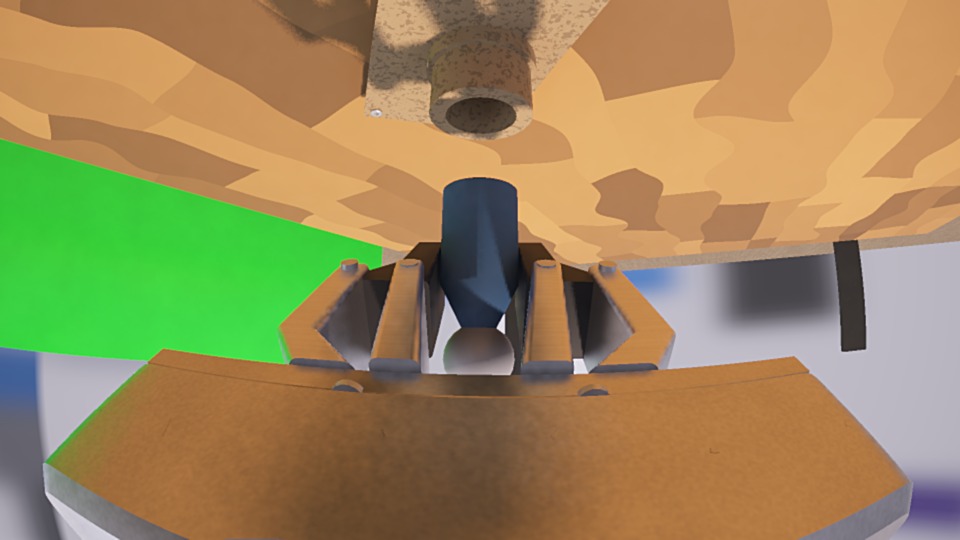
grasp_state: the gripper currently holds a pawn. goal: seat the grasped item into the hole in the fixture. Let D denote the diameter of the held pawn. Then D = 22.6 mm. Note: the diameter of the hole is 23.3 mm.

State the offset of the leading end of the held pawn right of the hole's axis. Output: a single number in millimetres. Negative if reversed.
0
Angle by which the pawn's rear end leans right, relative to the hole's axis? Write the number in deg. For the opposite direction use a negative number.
0
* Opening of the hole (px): [481, 116]
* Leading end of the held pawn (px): [480, 190]
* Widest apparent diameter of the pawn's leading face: 71 px
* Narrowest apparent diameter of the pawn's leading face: 25 px
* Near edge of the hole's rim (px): [481, 97]
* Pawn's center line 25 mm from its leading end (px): [479, 272]
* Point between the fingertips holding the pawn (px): [480, 275]
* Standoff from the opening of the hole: 26 mm
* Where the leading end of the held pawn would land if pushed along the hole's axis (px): [481, 116]
